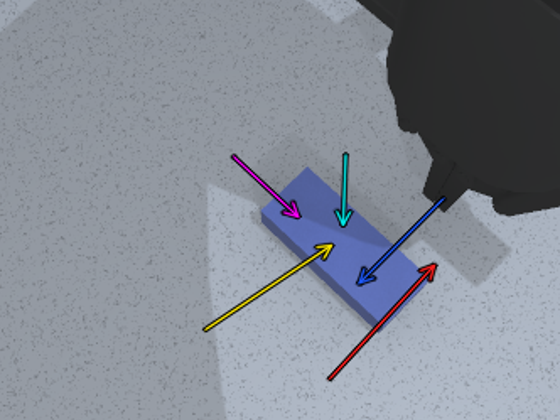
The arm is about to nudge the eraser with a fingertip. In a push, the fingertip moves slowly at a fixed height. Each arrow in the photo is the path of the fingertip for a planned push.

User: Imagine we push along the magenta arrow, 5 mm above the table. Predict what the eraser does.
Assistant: It slides along with almost no turn.
